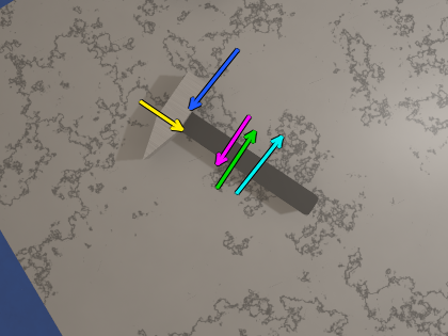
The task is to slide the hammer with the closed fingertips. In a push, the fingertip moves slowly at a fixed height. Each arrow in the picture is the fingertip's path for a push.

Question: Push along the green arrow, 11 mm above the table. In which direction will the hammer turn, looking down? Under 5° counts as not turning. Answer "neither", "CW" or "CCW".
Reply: CCW
